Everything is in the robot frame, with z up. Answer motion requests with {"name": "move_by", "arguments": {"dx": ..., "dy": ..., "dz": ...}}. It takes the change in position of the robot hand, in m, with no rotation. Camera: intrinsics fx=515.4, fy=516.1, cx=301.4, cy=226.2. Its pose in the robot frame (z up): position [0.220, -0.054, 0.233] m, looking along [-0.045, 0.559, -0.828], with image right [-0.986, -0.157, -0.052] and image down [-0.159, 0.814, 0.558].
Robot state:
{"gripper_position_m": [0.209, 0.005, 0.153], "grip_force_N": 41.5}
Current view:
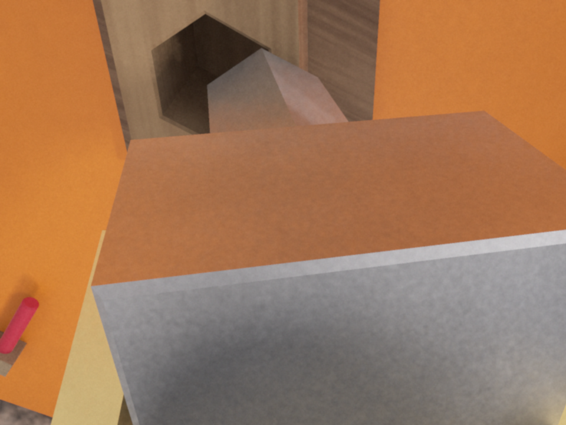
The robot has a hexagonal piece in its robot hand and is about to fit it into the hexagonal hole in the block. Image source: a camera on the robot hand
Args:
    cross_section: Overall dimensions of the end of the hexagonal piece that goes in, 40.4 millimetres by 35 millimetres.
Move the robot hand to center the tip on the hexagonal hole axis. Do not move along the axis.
{"name": "move_by", "arguments": {"dx": 0.018, "dy": -0.004, "dz": 0.000}}
